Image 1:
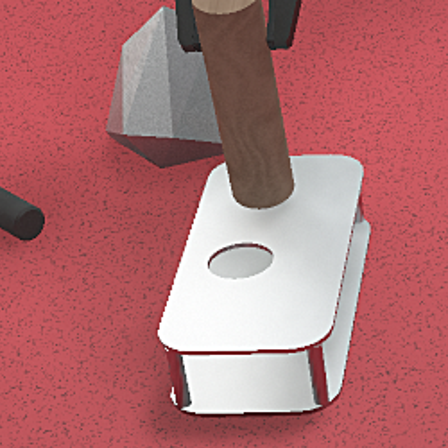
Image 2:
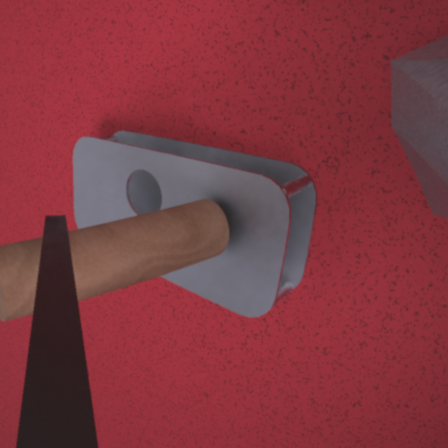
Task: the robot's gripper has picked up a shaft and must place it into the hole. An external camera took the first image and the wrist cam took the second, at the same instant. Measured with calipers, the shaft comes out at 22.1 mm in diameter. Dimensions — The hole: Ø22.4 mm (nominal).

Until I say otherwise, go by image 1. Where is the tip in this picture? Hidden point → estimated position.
(263, 188)

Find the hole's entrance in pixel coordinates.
(240, 260)

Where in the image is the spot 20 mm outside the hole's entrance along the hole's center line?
(231, 209)

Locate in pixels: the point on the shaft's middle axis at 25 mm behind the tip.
(252, 132)

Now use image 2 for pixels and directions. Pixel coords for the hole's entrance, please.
(143, 194)

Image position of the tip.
(208, 227)

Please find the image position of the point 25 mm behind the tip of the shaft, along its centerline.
(155, 243)

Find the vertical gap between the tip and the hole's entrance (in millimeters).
5

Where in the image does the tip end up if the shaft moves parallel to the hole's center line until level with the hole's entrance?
(215, 224)

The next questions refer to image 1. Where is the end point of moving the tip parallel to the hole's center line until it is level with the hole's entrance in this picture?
(265, 199)

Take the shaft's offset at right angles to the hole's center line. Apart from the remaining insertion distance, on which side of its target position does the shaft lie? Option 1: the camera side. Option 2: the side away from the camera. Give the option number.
2

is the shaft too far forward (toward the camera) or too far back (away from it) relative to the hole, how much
too far back, 38 mm

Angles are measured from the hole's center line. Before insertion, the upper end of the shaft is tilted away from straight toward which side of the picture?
Left

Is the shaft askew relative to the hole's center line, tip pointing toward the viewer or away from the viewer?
Away

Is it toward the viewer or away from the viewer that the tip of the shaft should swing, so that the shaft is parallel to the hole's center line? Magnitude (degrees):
10 degrees toward
